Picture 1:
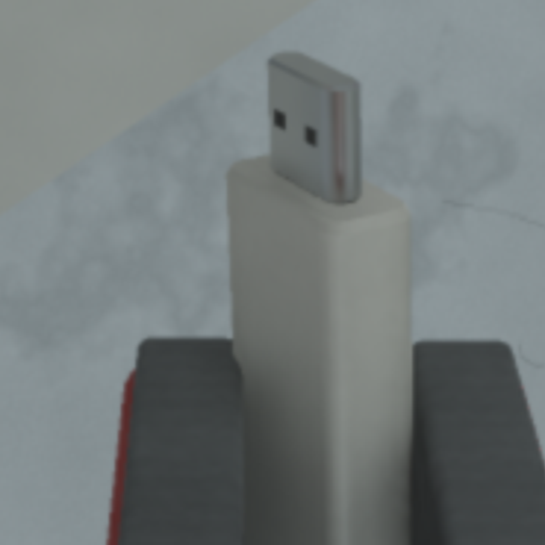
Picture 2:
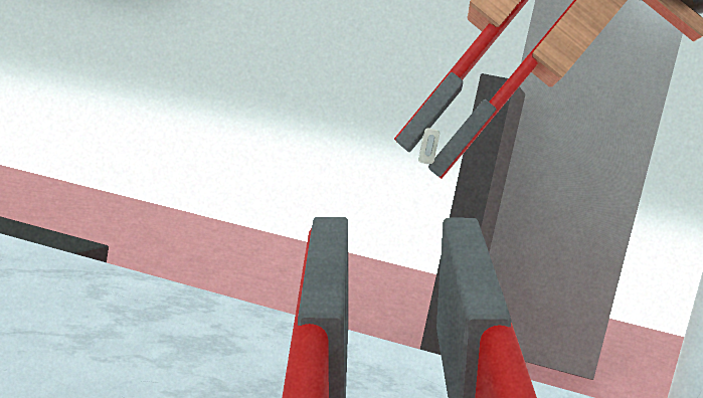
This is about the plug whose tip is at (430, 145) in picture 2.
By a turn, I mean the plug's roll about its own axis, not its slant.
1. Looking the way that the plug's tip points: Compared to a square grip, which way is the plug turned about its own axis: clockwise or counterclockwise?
clockwise

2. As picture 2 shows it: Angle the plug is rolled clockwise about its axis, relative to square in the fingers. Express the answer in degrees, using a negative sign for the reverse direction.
-28
